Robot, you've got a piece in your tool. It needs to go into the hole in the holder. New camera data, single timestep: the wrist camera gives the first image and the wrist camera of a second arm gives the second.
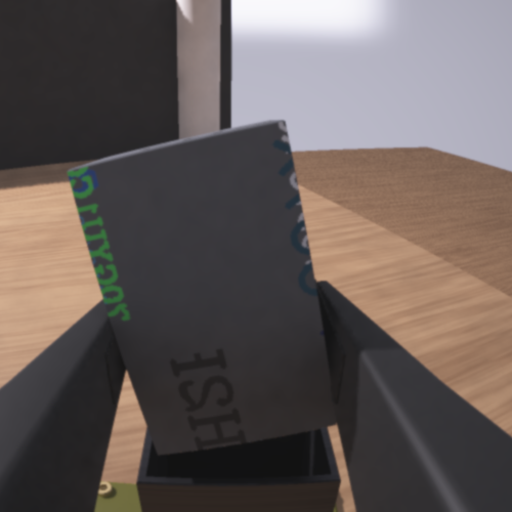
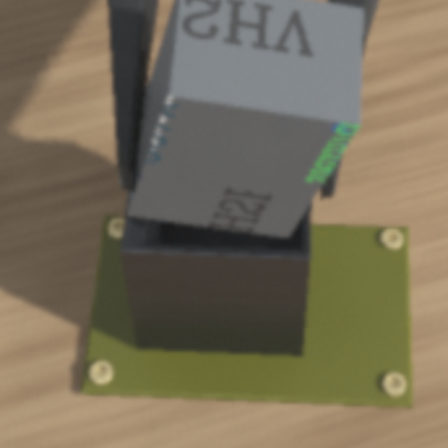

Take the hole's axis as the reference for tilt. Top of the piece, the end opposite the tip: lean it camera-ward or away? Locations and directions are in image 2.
Away
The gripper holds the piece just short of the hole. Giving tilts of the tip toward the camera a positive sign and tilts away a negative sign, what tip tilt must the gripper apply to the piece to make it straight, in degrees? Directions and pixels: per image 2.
+8°
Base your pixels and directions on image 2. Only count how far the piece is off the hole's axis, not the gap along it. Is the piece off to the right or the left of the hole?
It's off to the left.
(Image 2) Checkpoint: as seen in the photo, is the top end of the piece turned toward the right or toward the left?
right
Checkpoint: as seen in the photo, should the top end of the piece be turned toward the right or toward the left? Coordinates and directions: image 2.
left
